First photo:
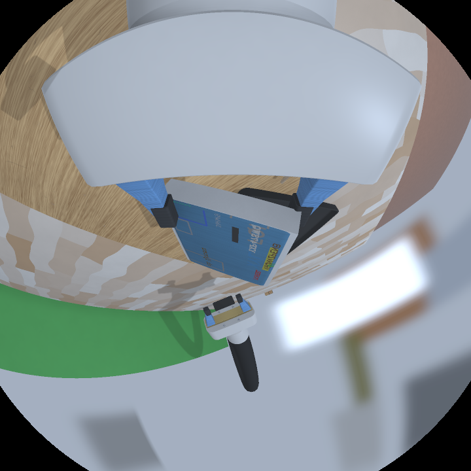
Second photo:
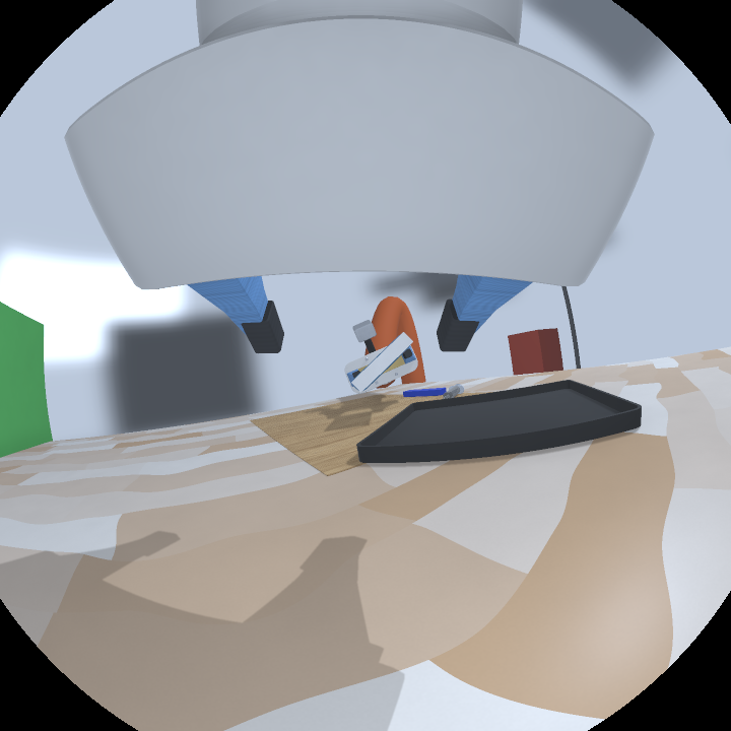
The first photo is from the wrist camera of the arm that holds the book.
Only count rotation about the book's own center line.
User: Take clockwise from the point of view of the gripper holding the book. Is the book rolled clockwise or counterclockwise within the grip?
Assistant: clockwise

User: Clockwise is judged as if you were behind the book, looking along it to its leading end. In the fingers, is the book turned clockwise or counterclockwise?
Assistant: clockwise

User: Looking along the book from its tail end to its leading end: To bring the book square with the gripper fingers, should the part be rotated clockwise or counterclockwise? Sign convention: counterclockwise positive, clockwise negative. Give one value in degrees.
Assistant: 21
